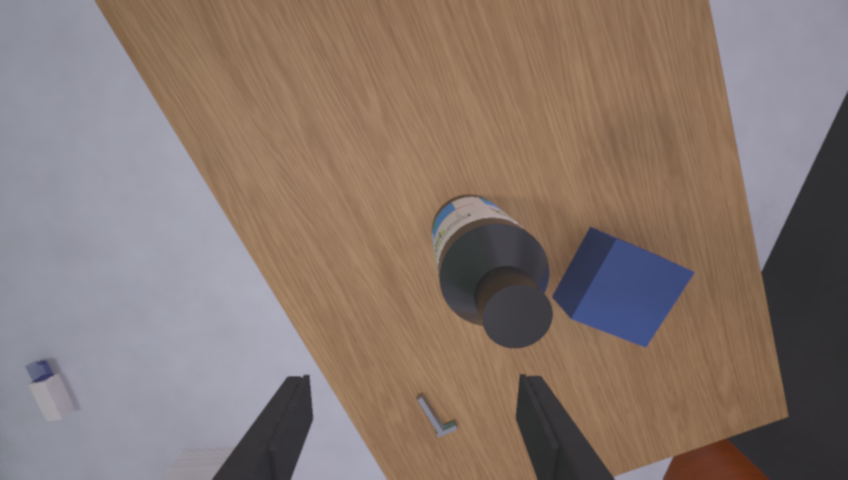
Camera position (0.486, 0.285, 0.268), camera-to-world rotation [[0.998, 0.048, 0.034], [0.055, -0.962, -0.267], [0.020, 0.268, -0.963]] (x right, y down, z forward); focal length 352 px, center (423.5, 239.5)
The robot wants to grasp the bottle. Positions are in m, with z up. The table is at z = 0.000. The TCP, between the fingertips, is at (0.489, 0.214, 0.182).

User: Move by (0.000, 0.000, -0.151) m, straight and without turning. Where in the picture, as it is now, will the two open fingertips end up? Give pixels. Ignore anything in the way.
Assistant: (373, 246) and (458, 246)

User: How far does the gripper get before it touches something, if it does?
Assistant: About 0.040 m

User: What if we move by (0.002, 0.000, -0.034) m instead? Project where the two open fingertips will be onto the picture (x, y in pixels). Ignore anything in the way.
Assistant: (343, 334) and (497, 334)

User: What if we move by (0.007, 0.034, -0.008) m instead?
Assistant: (340, 275) and (547, 276)

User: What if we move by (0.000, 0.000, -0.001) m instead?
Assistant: (313, 394) and (516, 393)

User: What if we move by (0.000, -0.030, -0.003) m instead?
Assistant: (317, 469) and (502, 468)

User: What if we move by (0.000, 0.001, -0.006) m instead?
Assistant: (317, 380) and (511, 379)

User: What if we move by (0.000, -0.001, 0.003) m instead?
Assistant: (309, 404) and (519, 403)

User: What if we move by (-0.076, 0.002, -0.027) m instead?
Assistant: (116, 330) and (286, 330)

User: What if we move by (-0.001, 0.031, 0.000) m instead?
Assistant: (304, 298) and (526, 299)
